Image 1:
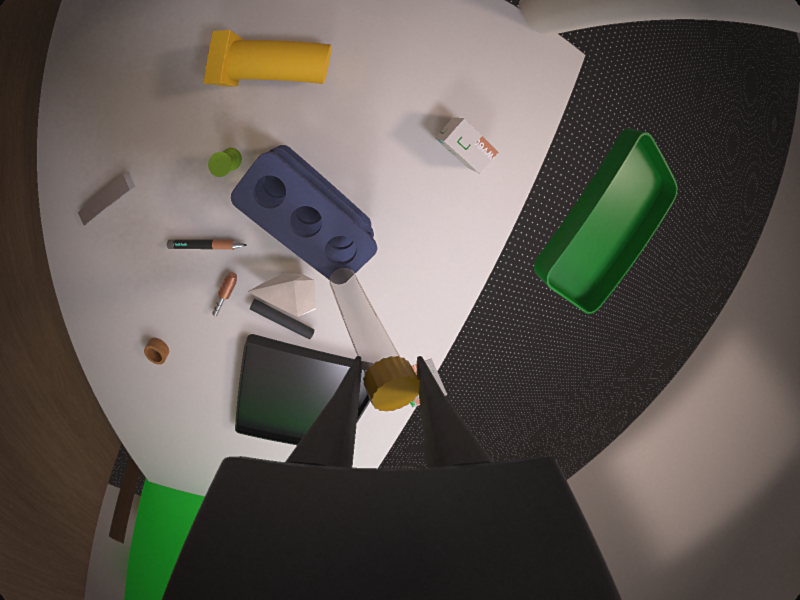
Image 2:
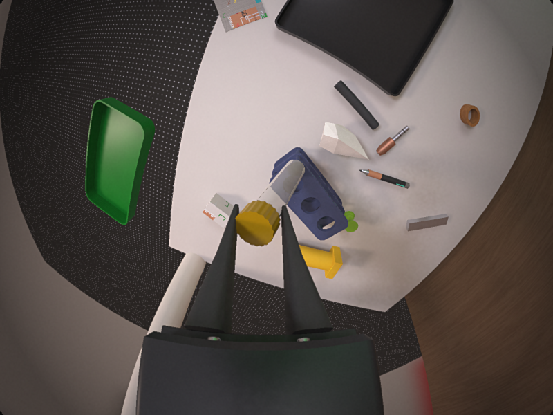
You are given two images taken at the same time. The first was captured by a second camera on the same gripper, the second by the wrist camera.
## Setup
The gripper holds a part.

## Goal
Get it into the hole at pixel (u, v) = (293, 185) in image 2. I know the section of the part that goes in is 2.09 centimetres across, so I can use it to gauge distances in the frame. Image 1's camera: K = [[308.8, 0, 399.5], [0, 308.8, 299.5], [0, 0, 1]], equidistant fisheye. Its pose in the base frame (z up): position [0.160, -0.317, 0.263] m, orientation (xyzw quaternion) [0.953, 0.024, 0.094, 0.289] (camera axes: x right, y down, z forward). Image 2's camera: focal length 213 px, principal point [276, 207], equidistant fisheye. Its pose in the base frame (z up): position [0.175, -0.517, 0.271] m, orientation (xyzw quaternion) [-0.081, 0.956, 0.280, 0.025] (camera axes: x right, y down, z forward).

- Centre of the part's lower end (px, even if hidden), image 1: [342, 279]
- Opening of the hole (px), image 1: [340, 250]
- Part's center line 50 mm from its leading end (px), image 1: [360, 318]
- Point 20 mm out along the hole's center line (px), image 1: [340, 263]
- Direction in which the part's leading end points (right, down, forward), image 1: [-0.37, -0.54, 0.75]
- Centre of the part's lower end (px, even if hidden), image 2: [295, 168]
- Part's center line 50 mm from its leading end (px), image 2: [282, 187]
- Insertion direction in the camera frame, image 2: [0.09, -0.53, 0.84]
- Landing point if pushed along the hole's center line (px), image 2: [295, 167]
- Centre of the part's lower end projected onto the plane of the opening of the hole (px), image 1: [342, 276]

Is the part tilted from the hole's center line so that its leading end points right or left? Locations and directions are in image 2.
Right

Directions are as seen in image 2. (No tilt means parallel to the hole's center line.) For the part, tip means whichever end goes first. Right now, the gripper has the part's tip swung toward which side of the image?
Right

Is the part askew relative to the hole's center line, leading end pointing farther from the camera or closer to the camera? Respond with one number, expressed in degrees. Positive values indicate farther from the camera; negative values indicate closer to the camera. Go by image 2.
2

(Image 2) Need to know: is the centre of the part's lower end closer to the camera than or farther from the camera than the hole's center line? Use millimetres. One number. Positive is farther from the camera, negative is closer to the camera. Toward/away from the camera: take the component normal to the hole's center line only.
-21.8

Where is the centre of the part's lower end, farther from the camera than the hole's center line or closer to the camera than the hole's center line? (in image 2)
Closer

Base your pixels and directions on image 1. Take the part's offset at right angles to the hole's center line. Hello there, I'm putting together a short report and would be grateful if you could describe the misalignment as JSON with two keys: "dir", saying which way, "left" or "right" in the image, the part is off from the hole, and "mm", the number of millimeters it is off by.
{"dir": "right", "mm": 1.4}

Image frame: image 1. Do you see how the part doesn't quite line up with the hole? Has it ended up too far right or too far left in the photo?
It's ended up too far right.
